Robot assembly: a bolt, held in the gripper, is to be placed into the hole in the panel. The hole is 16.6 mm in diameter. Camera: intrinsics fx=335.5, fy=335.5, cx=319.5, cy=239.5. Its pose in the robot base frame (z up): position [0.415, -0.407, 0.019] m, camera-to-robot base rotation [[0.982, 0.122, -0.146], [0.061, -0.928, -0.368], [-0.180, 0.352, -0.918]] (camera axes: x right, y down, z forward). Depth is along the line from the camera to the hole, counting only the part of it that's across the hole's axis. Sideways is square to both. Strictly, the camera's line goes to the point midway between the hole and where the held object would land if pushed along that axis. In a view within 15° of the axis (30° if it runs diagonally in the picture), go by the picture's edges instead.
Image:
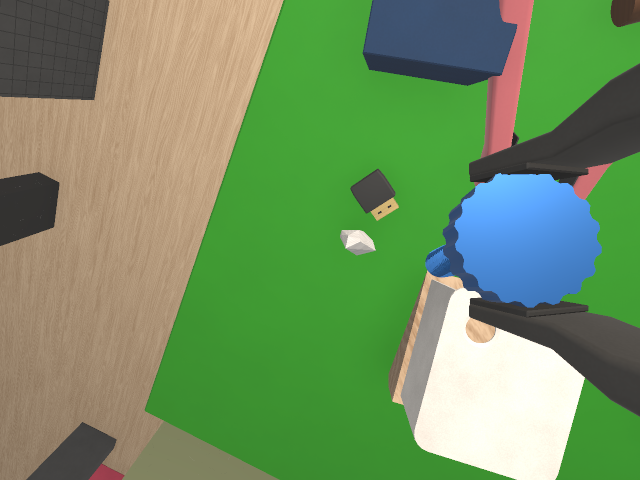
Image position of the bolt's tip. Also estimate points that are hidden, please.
[439, 263]
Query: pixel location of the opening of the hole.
[481, 329]
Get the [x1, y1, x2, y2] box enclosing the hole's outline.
[466, 314, 496, 343]
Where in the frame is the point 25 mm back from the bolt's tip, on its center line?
[452, 259]
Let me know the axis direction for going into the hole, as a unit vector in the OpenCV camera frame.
[0.09, 0.01, 1.00]
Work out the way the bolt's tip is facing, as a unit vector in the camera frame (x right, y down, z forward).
[0.10, 0.15, 0.98]
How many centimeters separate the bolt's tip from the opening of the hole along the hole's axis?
0.51 cm
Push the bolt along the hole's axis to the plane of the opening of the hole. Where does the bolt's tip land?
[436, 262]
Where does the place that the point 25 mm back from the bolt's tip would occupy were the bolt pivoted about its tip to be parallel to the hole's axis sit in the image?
[452, 266]
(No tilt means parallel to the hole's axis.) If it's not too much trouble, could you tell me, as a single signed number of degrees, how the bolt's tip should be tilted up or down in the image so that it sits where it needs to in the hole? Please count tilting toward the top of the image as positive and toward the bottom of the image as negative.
+7°
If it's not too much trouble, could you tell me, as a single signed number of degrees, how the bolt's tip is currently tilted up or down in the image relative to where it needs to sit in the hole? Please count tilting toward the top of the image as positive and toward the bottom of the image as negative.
-7°
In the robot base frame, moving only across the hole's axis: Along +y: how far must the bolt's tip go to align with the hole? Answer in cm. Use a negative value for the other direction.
-3.23
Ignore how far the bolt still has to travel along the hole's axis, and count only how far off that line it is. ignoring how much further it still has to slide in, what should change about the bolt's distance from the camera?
make it farther
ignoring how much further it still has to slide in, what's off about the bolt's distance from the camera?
it's too close
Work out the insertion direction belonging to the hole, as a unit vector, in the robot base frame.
[-0.05, -0.37, -0.93]
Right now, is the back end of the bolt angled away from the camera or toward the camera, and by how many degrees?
Toward the camera, 4 degrees
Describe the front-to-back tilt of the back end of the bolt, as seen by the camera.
Leaning toward the camera
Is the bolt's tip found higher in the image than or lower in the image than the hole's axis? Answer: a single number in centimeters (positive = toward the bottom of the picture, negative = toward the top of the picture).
-2.27
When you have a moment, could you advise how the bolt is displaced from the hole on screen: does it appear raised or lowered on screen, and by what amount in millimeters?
Raised, 22.7 mm
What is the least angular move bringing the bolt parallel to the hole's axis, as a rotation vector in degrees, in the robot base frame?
[8, 1, -1]
